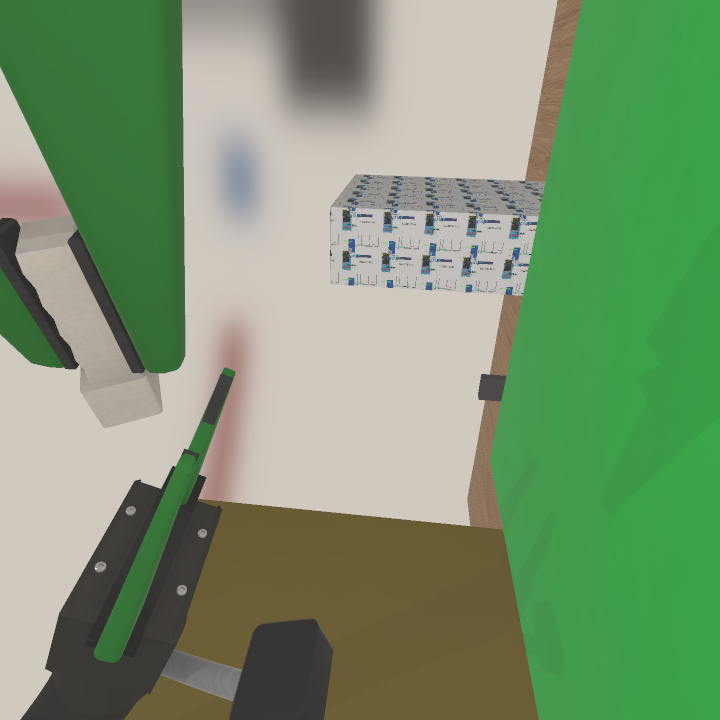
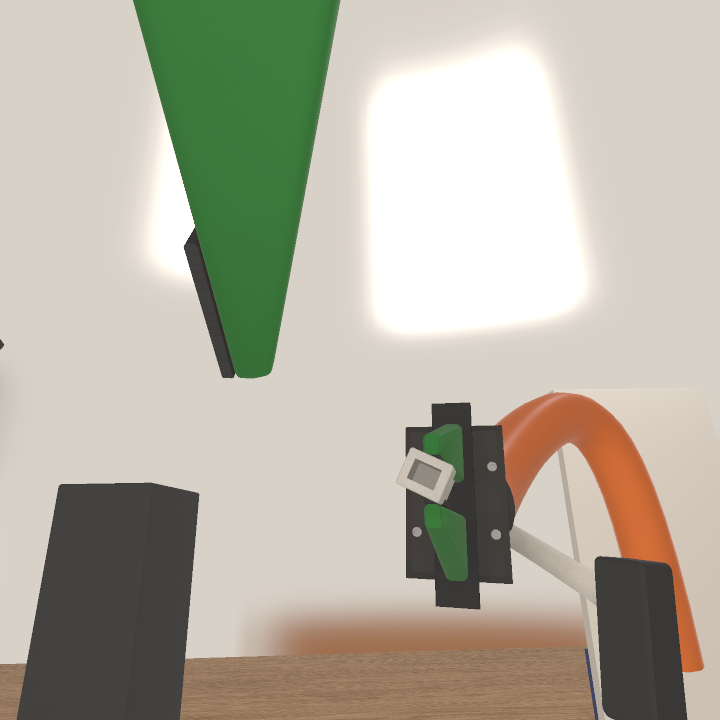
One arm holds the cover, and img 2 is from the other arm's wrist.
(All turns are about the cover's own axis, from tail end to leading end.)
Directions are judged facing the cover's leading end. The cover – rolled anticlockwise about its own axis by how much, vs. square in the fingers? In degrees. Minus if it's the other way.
-25
